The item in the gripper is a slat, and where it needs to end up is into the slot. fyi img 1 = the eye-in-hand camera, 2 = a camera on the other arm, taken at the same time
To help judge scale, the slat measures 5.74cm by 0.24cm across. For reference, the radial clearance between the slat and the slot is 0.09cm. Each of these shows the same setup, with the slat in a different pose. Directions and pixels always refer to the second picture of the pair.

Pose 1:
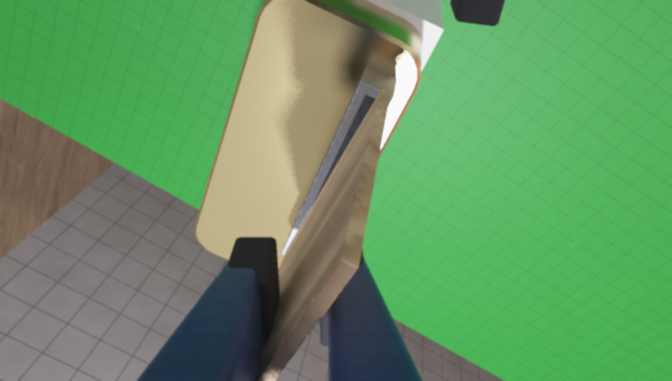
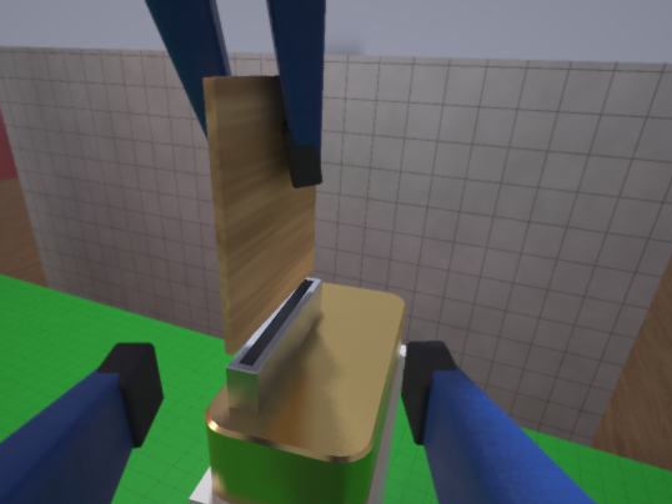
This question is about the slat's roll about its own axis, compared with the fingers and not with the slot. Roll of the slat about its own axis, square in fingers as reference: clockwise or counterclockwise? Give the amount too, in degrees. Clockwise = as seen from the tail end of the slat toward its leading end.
Clockwise, 27°
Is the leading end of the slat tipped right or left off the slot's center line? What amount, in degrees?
0°
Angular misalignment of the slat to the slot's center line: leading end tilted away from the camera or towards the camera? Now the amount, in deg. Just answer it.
Away, 1°
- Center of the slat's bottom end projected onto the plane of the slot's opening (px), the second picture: (277, 324)
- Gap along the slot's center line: 7.0 mm

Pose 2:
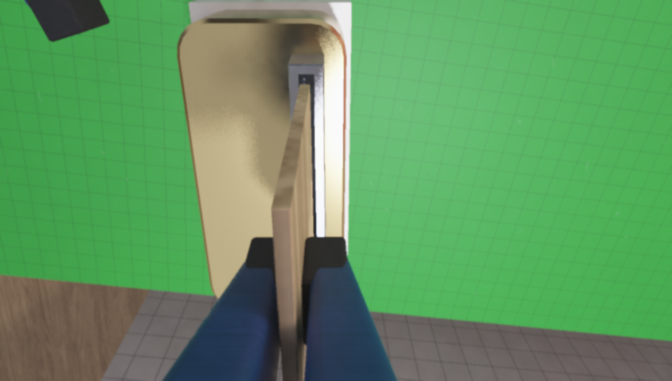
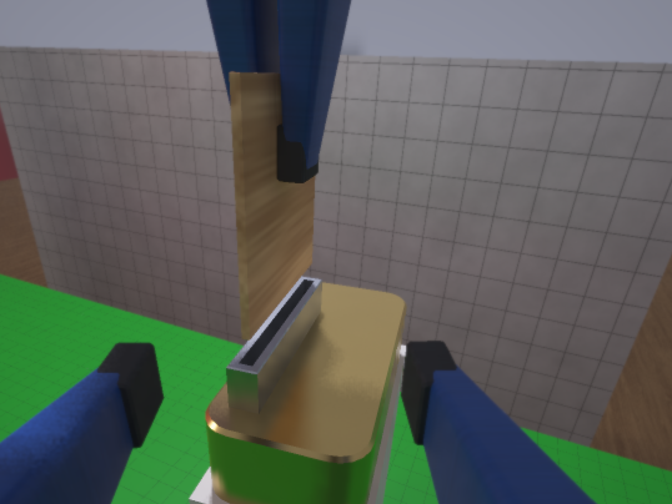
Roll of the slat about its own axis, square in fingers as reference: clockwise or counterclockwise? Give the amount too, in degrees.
0°
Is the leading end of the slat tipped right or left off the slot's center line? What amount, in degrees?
0°
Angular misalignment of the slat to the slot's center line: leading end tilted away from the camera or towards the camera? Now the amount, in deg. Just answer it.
0°
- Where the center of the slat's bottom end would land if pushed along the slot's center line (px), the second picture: (282, 315)
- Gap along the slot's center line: 7.4 mm

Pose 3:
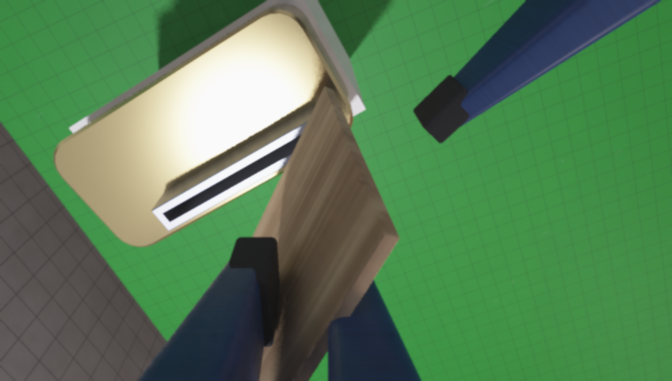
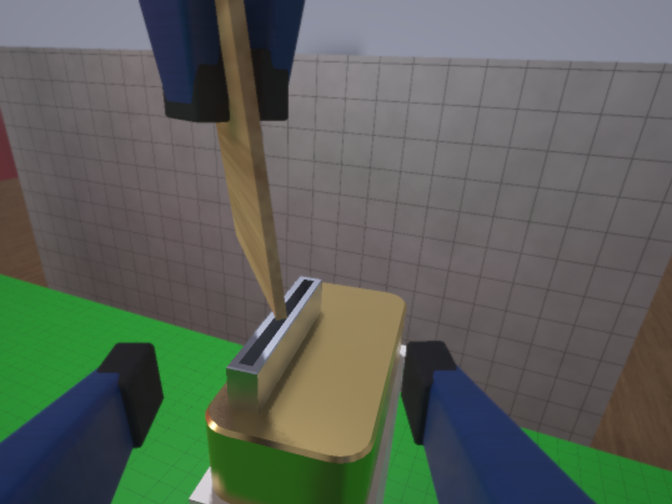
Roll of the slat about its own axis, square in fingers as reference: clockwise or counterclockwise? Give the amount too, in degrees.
Clockwise, 26°
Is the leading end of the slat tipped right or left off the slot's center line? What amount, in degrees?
Right, 7°
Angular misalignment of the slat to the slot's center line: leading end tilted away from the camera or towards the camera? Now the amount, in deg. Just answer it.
Away, 1°
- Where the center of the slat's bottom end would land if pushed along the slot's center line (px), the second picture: (258, 343)
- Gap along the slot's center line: 23.8 mm

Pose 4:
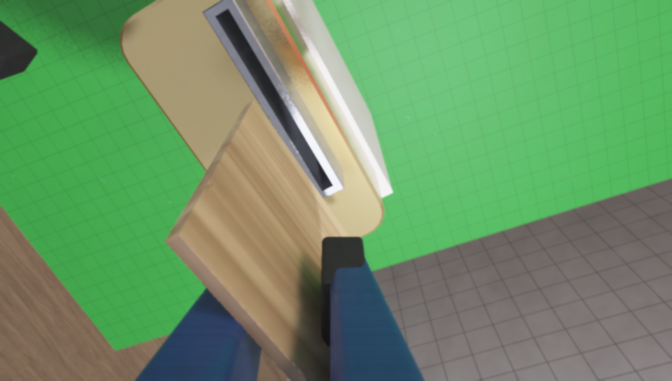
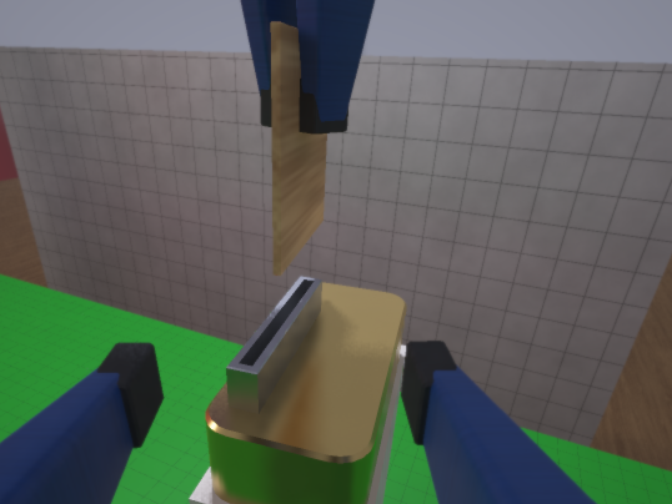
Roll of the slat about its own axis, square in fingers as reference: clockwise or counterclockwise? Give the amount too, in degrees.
Counterclockwise, 31°
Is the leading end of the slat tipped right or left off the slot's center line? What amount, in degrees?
0°
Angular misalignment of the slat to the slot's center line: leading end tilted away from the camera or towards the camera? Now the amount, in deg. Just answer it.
0°
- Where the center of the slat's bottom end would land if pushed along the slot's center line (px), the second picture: (301, 290)
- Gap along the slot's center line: 18.1 mm

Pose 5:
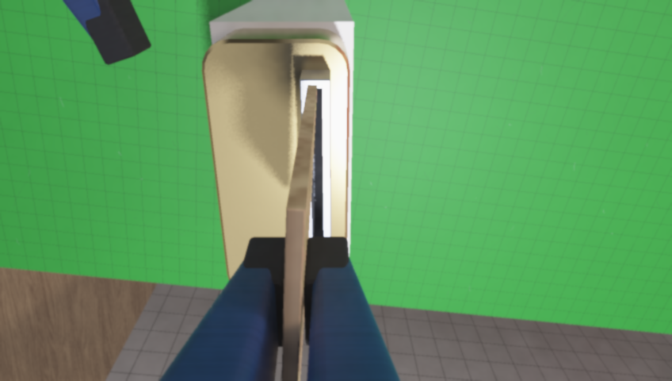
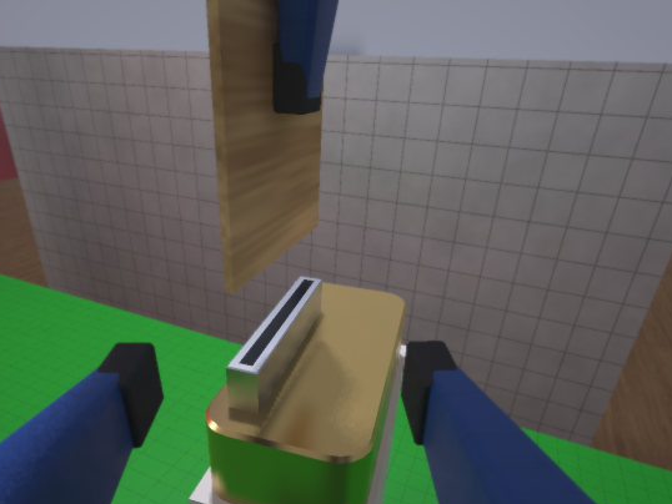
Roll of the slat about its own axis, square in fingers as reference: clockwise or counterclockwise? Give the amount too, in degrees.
Clockwise, 4°
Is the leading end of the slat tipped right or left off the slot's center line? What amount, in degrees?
0°
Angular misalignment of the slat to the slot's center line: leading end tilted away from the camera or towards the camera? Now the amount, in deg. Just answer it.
0°
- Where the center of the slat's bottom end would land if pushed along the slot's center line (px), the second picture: (280, 327)
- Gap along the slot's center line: 24.9 mm

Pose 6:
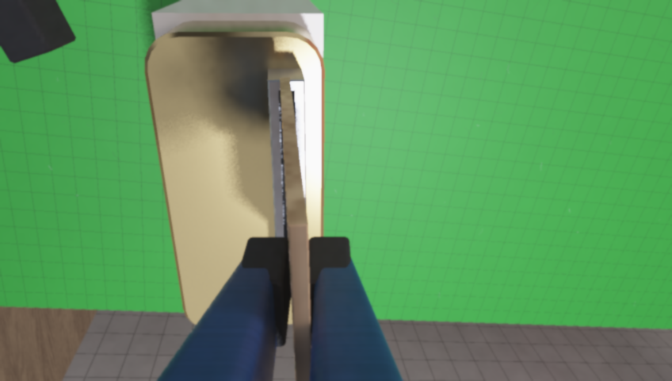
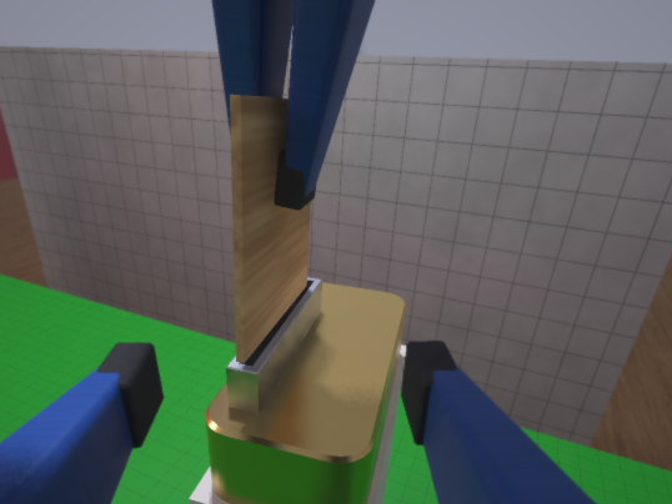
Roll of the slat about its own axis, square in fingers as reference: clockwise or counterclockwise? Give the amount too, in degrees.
0°
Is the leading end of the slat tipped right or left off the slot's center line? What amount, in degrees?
Left, 1°
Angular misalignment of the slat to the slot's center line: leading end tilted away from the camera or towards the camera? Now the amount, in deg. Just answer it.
Towards, 3°
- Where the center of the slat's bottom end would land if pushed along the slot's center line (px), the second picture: (277, 322)
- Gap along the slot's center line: 1.8 mm
